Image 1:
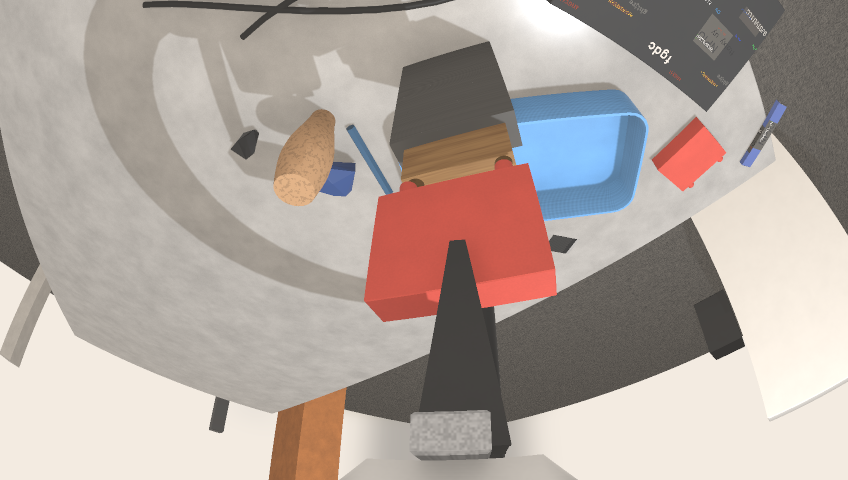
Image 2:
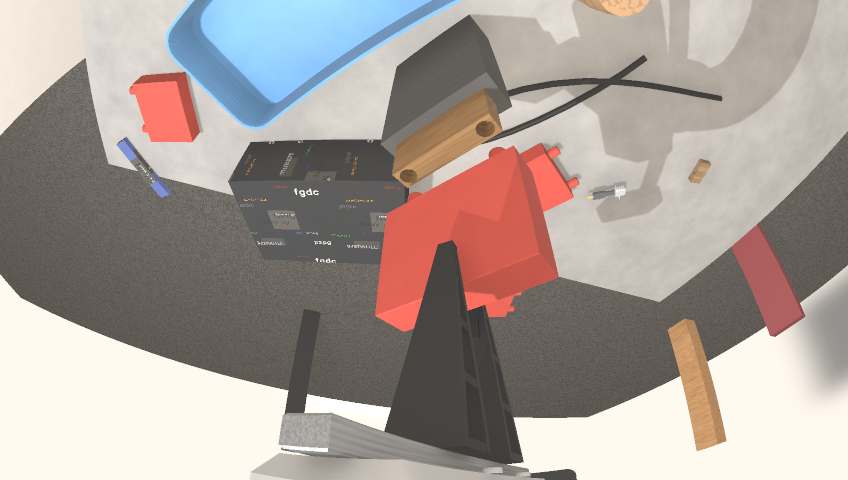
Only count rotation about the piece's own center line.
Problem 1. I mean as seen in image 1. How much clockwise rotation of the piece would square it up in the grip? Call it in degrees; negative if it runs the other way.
11
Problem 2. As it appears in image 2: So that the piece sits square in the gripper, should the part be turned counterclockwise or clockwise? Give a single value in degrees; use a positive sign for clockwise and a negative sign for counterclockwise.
11
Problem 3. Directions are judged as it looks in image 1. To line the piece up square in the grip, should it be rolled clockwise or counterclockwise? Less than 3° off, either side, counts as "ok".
clockwise
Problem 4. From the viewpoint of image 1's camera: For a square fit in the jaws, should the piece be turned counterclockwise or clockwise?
clockwise
